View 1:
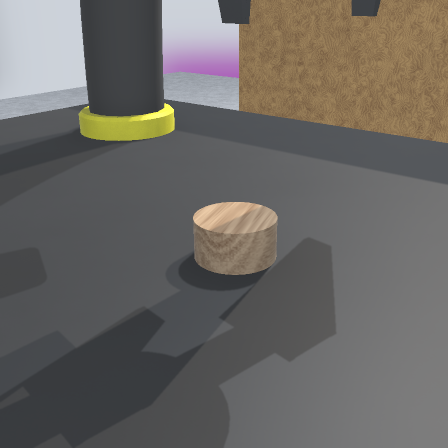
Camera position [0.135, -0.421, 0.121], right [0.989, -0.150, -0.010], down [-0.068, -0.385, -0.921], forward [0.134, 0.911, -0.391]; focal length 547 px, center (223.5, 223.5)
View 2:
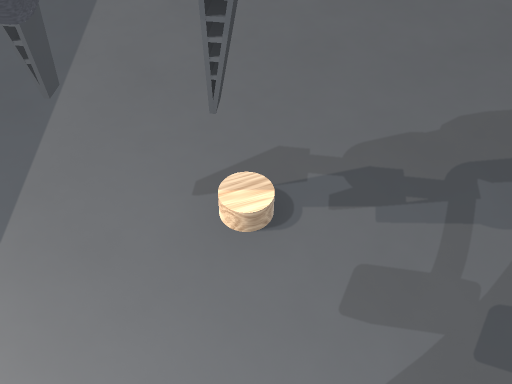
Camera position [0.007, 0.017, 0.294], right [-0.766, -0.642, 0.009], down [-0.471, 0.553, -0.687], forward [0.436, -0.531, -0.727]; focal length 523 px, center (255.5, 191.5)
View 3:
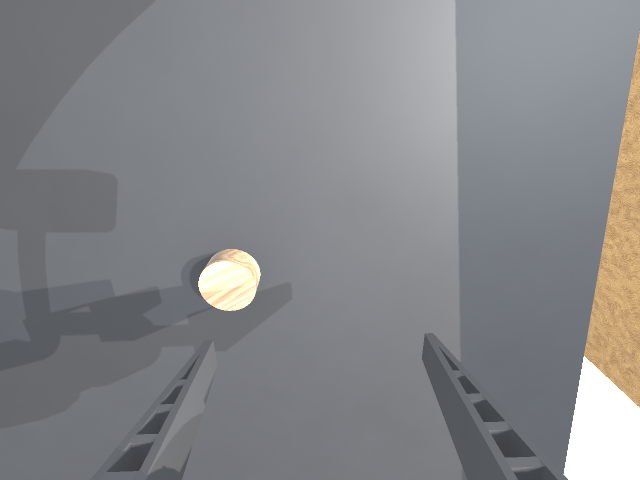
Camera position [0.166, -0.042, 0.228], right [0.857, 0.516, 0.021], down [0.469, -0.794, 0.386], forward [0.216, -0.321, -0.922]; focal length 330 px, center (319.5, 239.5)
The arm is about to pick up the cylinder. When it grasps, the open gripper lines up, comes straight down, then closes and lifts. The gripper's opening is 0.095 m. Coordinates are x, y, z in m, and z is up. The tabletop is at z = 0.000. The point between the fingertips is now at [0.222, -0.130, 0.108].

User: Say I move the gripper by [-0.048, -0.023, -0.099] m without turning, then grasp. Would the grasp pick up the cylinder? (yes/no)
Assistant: no
